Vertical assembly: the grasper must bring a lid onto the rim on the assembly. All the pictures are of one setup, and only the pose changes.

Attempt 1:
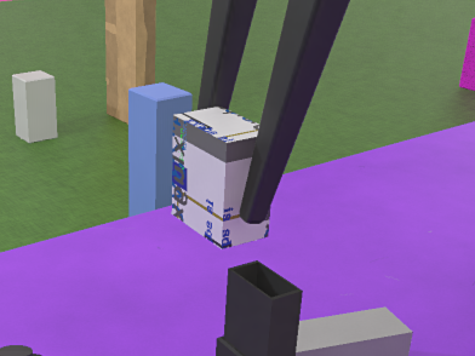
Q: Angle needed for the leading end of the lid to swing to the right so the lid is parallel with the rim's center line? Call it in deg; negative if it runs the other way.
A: 0
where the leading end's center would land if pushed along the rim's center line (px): [216, 268]
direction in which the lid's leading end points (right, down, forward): [0.01, 0.88, 0.47]

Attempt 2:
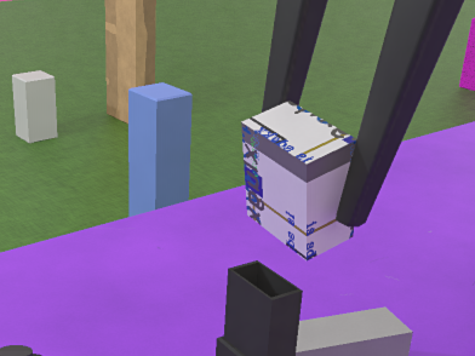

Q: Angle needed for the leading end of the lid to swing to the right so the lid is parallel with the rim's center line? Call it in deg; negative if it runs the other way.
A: -5
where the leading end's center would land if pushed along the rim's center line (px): [292, 283]
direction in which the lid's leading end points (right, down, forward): [0.14, 0.76, 0.63]

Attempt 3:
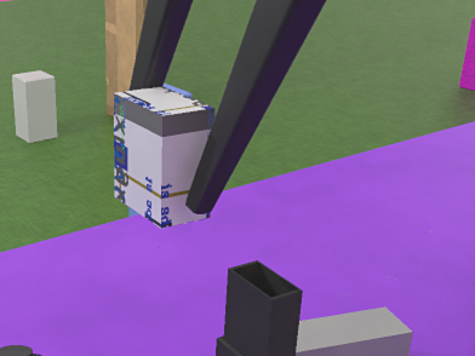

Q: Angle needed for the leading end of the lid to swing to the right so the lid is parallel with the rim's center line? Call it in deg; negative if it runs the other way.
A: 0
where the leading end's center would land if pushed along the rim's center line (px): [159, 271]
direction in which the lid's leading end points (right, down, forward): [0.00, 0.90, 0.43]

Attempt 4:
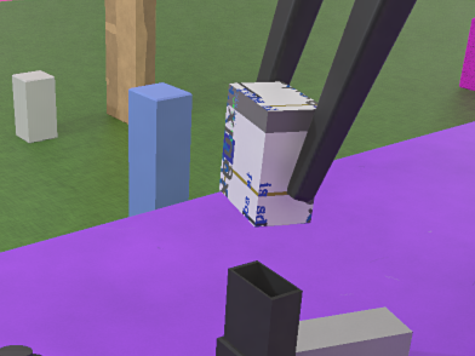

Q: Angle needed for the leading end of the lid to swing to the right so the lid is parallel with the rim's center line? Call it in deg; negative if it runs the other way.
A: 2
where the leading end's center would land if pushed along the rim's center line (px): [256, 282]
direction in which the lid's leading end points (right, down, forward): [-0.04, 0.89, 0.45]

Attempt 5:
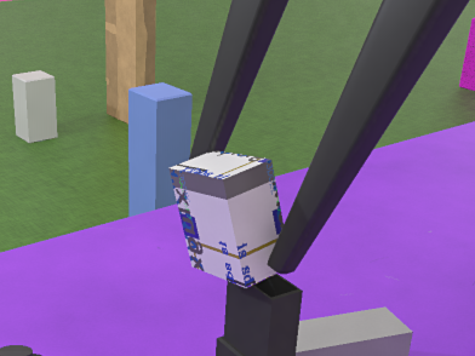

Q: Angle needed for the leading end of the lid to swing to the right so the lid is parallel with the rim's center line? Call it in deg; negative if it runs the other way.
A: -15
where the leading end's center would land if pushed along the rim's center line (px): [238, 284]
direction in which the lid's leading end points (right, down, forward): [0.23, 0.91, 0.35]

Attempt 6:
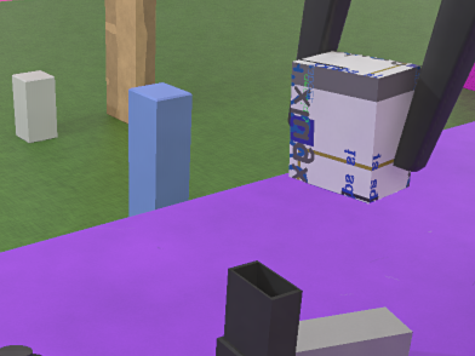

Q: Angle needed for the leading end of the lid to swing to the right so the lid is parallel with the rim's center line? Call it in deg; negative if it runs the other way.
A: -4
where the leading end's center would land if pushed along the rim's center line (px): [332, 295]
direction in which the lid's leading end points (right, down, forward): [0.06, 0.90, 0.44]

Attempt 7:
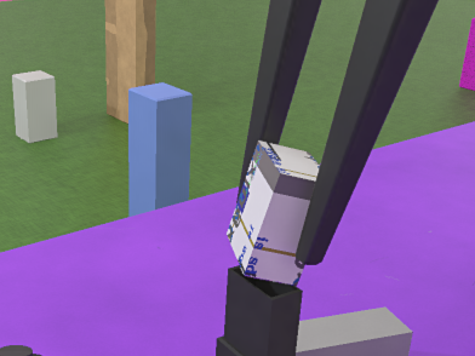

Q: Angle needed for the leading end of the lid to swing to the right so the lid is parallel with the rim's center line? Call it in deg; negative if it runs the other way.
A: 14
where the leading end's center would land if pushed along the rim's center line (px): [258, 273]
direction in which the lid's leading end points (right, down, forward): [-0.25, 0.87, 0.42]

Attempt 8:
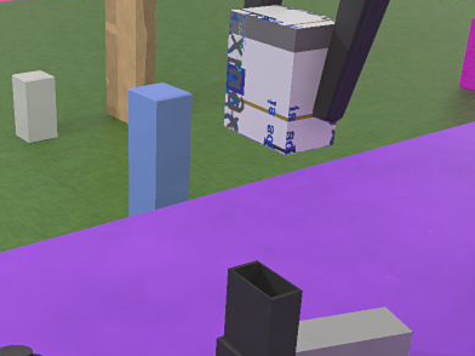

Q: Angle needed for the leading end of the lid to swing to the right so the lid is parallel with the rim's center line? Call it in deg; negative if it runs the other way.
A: 0
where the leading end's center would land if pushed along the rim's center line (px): [264, 279]
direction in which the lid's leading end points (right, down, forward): [0.00, 0.89, 0.46]
